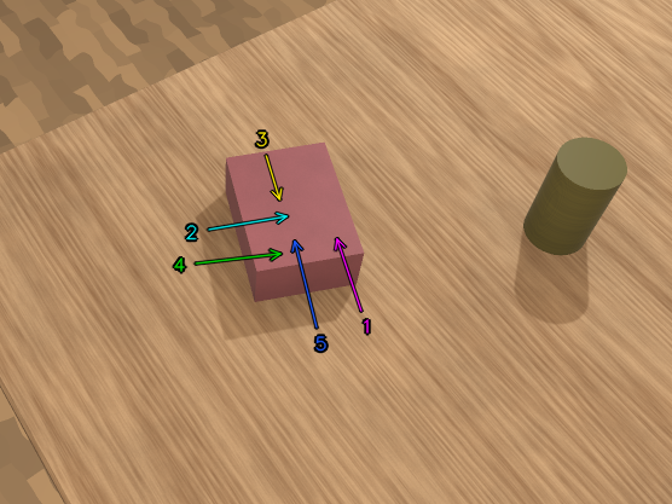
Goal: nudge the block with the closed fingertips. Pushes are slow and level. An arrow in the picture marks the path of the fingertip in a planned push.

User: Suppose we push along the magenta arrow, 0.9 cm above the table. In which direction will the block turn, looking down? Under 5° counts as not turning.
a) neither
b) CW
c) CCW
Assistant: c

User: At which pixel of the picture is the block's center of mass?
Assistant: [290, 220]
